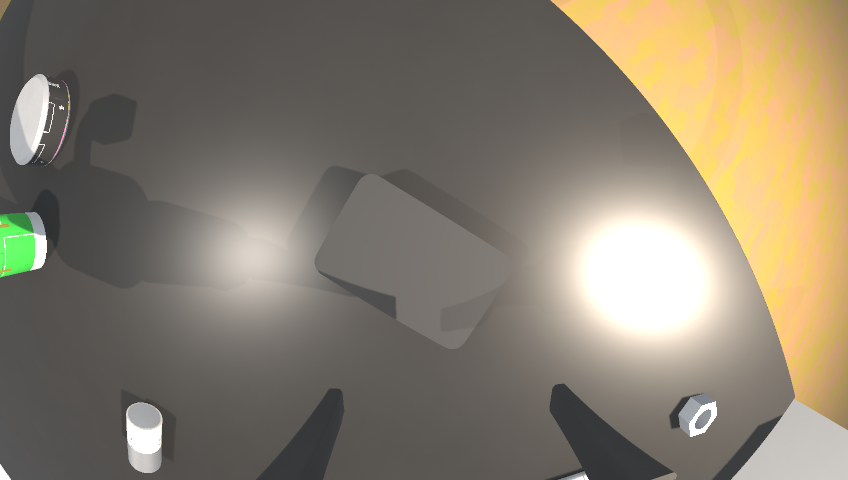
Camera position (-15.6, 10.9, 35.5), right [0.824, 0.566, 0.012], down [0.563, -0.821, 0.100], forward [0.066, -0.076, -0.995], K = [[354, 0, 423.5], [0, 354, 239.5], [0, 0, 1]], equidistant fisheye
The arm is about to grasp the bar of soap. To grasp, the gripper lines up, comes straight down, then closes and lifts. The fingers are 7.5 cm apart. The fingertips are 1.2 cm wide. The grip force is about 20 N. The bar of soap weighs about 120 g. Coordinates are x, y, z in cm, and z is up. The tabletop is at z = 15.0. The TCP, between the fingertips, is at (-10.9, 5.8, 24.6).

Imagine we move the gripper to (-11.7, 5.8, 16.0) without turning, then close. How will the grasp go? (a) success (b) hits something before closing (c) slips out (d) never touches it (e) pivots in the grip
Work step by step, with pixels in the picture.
Open fingertips: (361, 315) and (490, 315)
Their height above the table: 1.0 cm
Way in: clear.
The fingers overlap it by 1.7 cm from their tips.
They meet a corner or a slope.
That's too steep for friction to hold.
Answer: c

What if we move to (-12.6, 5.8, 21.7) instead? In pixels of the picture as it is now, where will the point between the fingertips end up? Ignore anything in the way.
(411, 348)

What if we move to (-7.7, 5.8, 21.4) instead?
(500, 397)

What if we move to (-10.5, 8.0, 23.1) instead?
(490, 345)

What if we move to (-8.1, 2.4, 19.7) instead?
(447, 423)
